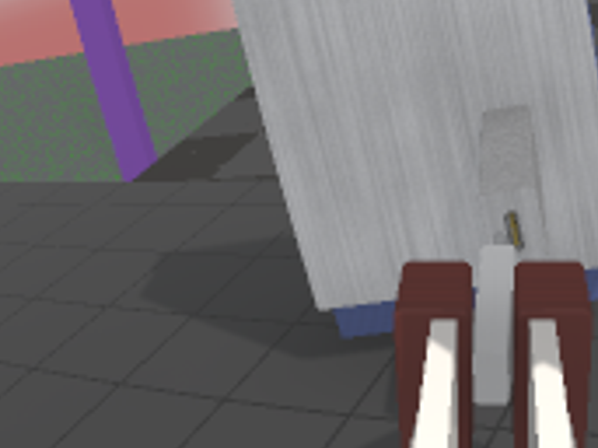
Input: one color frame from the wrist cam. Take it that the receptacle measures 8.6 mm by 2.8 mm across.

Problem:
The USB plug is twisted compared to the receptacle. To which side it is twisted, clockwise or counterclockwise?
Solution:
Clockwise

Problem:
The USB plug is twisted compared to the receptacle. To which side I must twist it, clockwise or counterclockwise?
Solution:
Counterclockwise

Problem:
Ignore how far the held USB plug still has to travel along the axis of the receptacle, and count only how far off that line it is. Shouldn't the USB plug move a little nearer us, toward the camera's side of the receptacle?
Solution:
Yes

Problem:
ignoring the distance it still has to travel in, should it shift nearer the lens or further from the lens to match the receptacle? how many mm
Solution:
nearer the lens, 1.3 mm

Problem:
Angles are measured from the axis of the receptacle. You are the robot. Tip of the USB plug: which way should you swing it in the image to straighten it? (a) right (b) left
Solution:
b

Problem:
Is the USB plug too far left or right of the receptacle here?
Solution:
left

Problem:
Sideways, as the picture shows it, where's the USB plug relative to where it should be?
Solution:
Too far left
